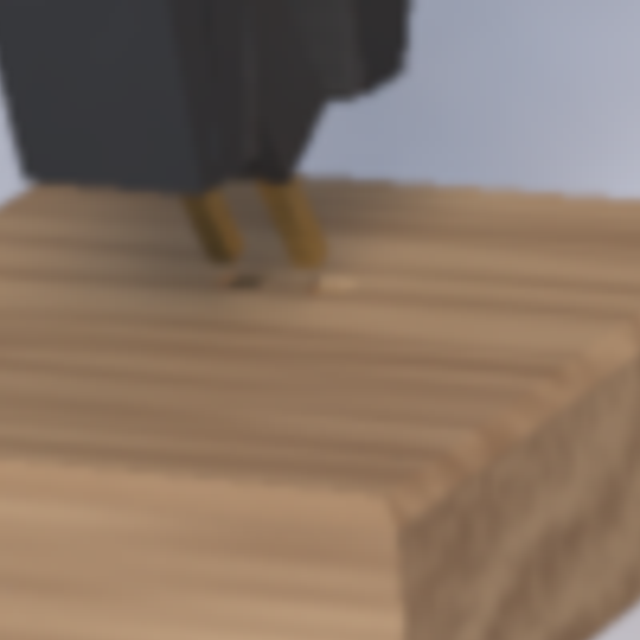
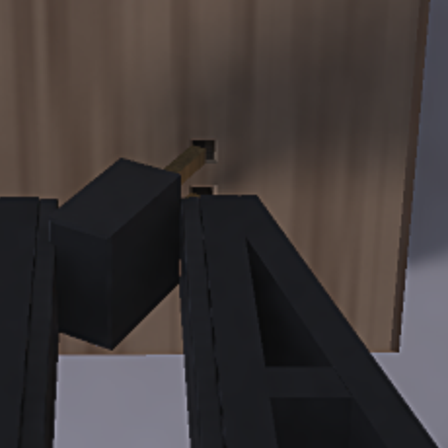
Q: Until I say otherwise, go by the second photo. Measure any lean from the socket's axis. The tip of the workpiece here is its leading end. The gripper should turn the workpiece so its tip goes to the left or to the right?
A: So the tip goes to the left.

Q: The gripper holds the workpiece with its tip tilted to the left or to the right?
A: The tip is tilted to the right.

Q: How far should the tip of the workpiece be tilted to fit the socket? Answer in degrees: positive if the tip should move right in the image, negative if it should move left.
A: -30.4°

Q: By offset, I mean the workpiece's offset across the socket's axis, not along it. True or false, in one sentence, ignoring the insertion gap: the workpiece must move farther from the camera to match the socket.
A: True, it must move farther from the camera.

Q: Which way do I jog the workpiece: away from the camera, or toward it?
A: away

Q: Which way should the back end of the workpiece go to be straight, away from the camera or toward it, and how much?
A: Away from the camera, 5.5 degrees.

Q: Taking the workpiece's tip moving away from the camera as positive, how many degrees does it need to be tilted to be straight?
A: -5.5°
